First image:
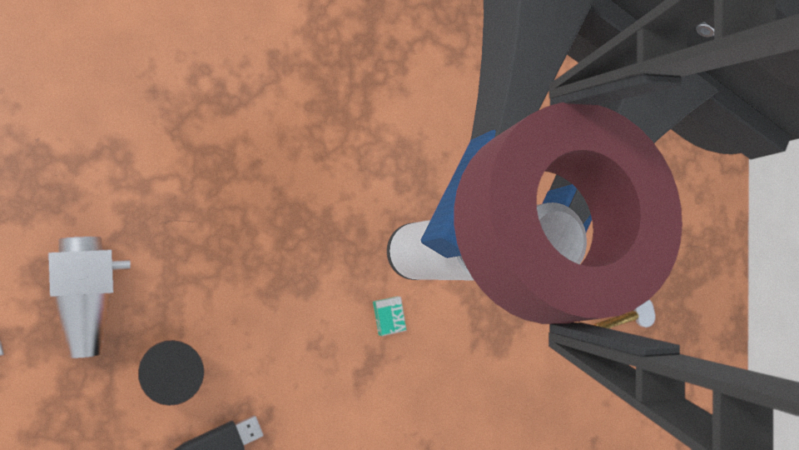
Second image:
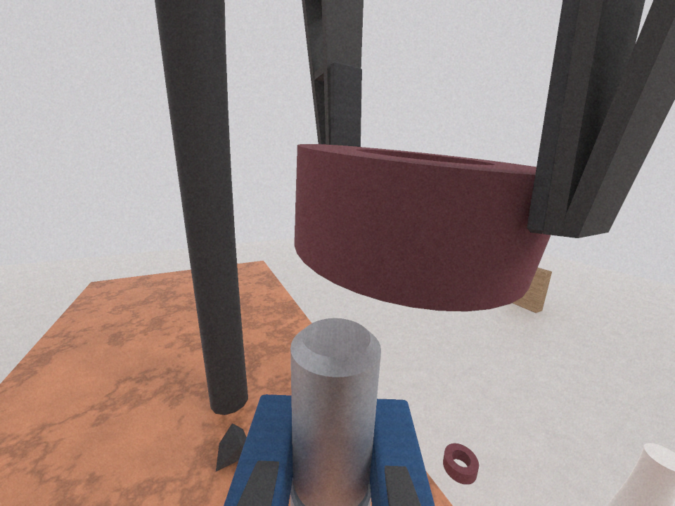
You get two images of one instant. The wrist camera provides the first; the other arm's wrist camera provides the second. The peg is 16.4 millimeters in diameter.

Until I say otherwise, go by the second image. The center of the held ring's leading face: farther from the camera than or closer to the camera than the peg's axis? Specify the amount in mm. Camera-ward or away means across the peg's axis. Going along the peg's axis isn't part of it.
farther, 5.0 mm

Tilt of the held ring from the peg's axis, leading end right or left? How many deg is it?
left, 4°

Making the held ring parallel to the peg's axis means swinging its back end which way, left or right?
left

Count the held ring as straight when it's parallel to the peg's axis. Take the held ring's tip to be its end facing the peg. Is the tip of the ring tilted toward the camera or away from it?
away

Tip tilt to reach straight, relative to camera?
6° toward the camera.
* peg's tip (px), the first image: (558, 240)
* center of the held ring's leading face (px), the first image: (545, 224)
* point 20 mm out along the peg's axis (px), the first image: (611, 236)
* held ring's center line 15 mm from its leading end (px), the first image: (588, 208)
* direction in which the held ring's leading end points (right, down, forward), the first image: [-0.32, 0.18, 0.93]
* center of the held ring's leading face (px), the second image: (403, 249)
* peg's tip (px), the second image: (336, 335)
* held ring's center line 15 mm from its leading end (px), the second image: (420, 160)
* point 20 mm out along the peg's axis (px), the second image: (340, 226)
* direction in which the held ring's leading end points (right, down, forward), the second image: [-0.09, 0.92, 0.39]
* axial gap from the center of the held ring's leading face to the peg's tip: 15.6 mm
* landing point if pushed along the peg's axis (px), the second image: (395, 326)
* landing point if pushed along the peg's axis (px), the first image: (508, 228)
